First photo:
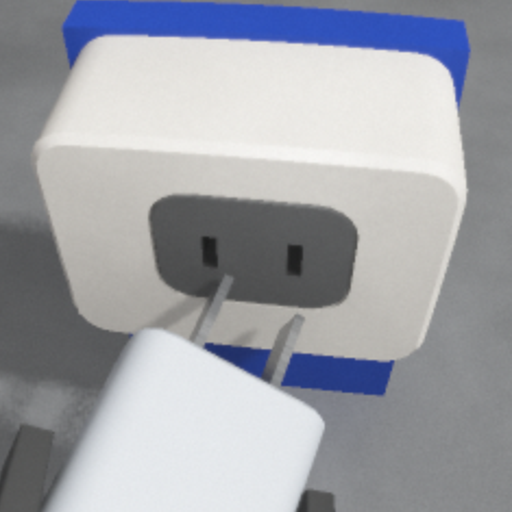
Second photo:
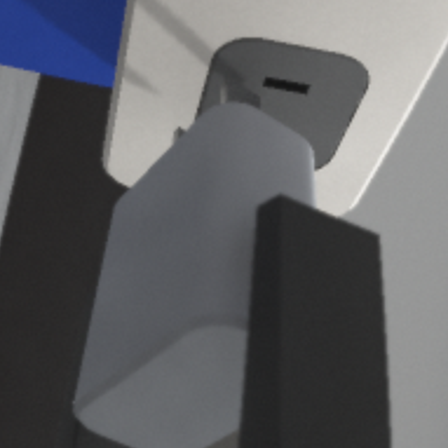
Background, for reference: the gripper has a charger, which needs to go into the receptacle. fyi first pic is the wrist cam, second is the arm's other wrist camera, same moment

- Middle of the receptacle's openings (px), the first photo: (251, 256)
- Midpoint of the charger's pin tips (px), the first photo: (258, 303)
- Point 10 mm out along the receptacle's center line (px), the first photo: (242, 310)
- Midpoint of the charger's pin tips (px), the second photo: (216, 113)
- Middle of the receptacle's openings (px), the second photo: (276, 111)
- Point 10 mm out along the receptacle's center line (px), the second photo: (274, 162)
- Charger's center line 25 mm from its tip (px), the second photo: (206, 229)
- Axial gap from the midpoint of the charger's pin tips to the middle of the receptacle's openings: 1.6 mm
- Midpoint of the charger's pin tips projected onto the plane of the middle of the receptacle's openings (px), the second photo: (217, 106)
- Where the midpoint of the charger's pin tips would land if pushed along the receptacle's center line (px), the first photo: (259, 295)
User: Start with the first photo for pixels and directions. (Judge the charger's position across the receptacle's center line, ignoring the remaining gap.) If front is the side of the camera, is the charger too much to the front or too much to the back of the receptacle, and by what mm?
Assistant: Too much to the back, 9.2 mm.
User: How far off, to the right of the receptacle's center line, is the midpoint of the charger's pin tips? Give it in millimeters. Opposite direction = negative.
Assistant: 2.1
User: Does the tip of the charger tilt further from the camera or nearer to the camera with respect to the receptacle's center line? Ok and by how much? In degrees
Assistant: 2.0 degrees nearer
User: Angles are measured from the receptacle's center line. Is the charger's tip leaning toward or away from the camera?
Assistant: It's leaning toward the camera.
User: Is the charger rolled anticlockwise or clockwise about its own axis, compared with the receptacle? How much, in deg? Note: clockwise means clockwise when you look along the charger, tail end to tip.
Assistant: 24.7 degrees clockwise
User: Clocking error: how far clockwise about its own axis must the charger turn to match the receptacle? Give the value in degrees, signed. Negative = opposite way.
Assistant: -24.7
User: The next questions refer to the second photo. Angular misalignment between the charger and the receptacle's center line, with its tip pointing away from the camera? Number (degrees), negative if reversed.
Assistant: 11.2
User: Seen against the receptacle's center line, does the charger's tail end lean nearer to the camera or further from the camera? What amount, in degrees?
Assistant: 11.2 degrees nearer
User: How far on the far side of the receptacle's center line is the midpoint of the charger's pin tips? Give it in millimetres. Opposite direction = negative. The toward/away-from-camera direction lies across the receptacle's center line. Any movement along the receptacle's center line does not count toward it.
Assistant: -0.5
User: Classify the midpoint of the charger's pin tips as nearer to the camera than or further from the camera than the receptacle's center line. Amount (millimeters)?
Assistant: 0.5 mm nearer
